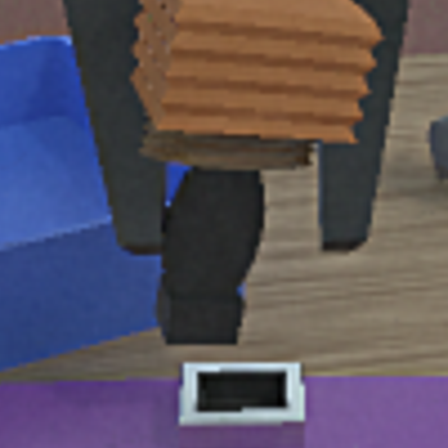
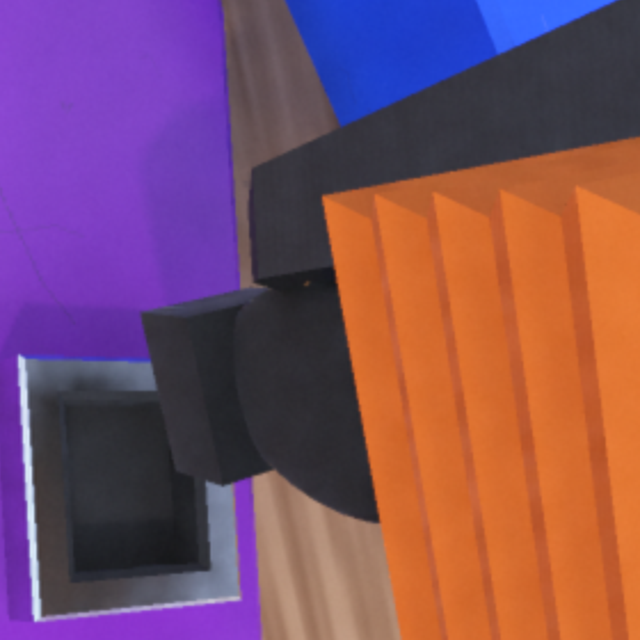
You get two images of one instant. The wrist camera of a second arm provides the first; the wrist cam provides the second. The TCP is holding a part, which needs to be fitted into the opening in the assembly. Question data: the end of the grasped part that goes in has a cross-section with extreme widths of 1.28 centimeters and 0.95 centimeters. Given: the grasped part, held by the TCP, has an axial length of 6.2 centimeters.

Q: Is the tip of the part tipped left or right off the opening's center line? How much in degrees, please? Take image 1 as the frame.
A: Left, 12 degrees

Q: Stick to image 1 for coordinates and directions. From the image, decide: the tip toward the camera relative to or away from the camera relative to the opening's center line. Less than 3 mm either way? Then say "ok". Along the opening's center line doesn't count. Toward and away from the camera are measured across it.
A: ok

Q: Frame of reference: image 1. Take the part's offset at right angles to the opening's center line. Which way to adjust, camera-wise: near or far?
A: Near.

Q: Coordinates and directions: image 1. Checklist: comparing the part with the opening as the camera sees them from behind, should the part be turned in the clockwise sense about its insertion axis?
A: Yes

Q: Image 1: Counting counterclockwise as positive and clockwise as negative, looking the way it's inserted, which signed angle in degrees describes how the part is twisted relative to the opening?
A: 15°

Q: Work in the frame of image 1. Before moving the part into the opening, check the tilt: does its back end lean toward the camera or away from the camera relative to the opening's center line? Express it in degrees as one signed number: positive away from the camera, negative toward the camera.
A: 0

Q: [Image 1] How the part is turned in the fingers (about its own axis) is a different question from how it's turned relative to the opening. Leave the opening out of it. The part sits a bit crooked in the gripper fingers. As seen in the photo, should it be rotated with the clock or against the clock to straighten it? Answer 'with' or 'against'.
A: with

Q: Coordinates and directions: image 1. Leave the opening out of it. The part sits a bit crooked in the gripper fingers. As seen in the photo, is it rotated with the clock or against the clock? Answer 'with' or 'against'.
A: against
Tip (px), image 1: [194, 331]
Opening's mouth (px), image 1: [241, 390]
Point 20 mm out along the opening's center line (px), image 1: [238, 292]
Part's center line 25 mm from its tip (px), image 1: [218, 203]
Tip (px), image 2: [209, 377]
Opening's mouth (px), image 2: [137, 483]
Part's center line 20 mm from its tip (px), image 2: [342, 403]
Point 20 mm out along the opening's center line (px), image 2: [247, 469]
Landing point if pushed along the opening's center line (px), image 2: [149, 393]
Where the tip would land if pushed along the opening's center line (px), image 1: [197, 385]

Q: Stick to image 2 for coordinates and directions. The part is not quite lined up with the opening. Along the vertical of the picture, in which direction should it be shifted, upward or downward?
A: Downward

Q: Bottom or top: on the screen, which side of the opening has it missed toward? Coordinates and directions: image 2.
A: top
